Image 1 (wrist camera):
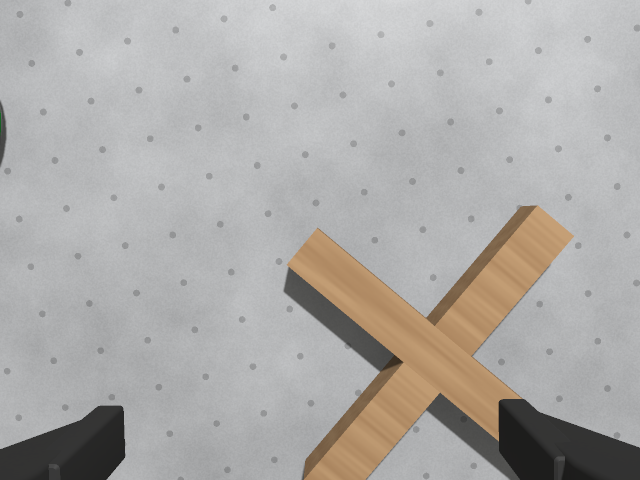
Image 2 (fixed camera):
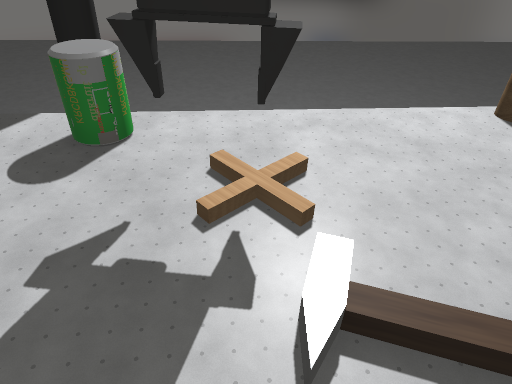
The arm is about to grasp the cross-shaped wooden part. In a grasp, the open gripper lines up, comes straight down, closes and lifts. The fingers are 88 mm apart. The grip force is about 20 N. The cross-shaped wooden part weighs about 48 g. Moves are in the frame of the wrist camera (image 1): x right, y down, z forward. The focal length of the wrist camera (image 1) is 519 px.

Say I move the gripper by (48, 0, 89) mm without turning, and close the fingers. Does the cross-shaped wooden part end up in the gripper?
Yes

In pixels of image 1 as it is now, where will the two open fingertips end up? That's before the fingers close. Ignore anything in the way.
(323, 352) and (539, 348)

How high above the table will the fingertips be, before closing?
5 mm
